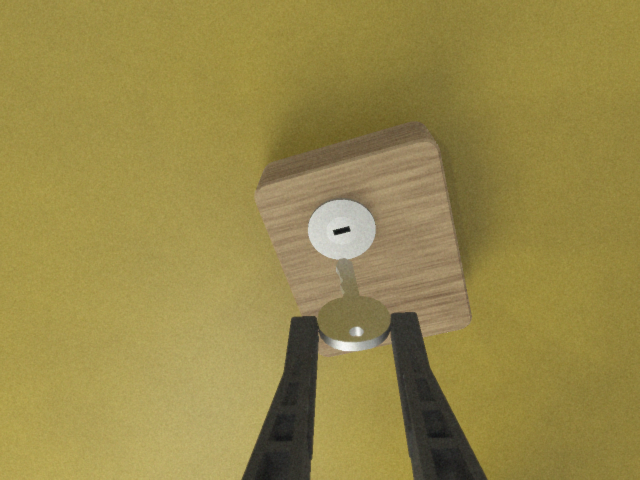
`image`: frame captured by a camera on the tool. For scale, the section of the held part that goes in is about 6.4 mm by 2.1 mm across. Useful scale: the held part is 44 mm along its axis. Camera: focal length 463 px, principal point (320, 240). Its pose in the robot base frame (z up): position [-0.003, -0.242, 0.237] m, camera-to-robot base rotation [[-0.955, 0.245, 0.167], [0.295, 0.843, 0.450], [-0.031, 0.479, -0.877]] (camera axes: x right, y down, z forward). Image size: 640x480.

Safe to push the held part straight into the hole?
No. Tilt the held part's tail end 5.0 deg left, pivoting on its tip. Roll it 12.9 deg counterclockwise, as seen from its tail end. Then push it straight in.

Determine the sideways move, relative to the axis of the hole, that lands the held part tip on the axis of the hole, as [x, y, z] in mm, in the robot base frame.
[0.0, 0.1, 0.0]

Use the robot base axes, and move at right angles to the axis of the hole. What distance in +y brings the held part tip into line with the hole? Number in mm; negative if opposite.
0

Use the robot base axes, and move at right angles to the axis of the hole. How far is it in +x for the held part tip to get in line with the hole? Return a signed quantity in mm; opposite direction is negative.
0

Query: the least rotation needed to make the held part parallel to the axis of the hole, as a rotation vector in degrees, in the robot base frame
[2, 5, 0]

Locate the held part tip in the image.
(342, 260)

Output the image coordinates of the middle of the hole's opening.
(341, 230)

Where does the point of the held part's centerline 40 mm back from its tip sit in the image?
(356, 335)

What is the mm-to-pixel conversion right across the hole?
2.5

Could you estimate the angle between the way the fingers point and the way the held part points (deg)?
5.2 deg

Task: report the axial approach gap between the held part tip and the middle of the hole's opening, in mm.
23 mm

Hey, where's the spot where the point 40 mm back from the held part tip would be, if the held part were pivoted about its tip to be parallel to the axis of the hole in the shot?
(344, 334)

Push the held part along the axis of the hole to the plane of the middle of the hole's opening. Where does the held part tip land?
(341, 230)
